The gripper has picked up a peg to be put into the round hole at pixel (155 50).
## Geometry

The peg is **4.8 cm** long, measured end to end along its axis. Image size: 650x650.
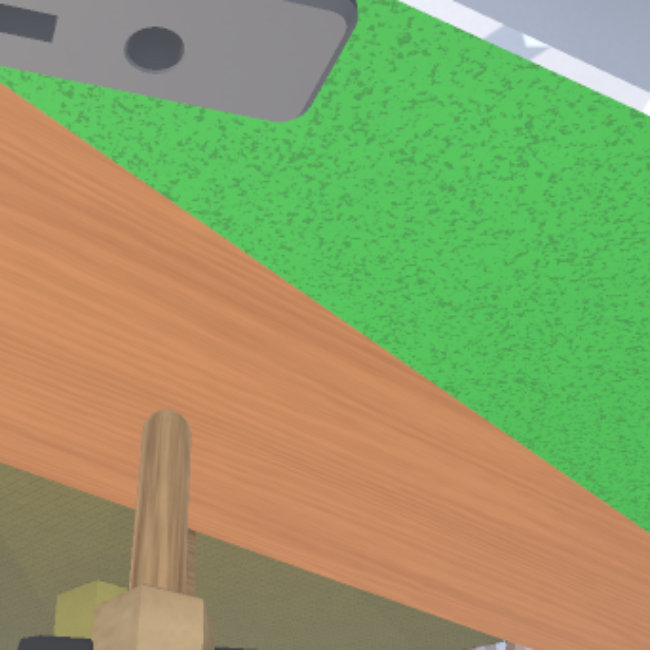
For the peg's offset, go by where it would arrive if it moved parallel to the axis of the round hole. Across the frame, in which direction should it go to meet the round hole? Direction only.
left

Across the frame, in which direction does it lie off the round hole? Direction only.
right

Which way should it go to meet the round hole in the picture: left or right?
Left

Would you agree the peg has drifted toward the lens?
No

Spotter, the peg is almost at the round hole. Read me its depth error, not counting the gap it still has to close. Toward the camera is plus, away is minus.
-17 mm

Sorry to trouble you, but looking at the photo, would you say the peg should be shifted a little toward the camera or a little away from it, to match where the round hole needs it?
toward

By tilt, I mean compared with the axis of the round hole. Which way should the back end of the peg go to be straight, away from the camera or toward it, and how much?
Away from the camera, 15.8 degrees.

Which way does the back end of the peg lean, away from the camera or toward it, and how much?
Toward the camera, 15.8 degrees.
